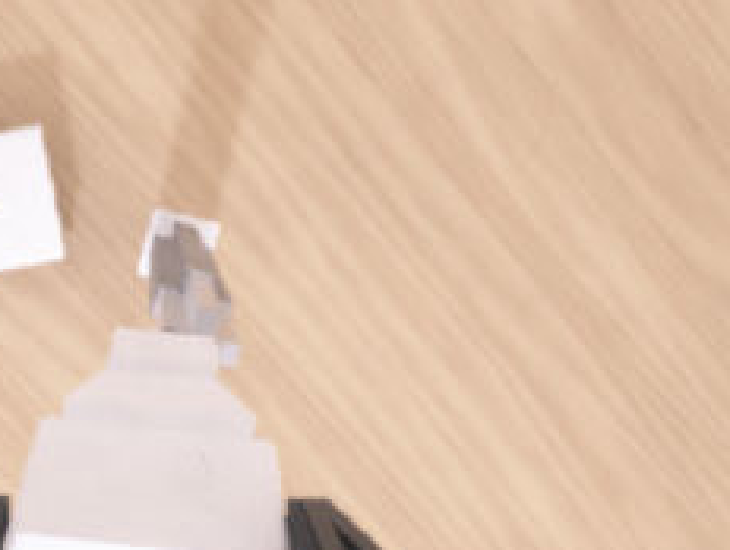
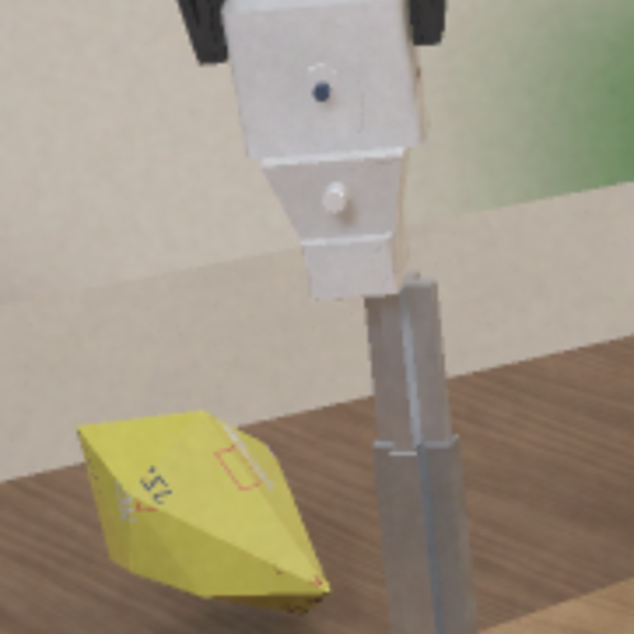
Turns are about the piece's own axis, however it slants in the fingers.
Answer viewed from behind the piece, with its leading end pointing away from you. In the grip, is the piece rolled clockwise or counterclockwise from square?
clockwise
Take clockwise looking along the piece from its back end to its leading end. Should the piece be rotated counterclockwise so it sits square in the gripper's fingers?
yes
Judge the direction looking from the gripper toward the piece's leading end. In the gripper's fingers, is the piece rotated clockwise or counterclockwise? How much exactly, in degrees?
clockwise, 5.2°
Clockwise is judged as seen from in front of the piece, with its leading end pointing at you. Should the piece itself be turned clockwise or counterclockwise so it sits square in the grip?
clockwise
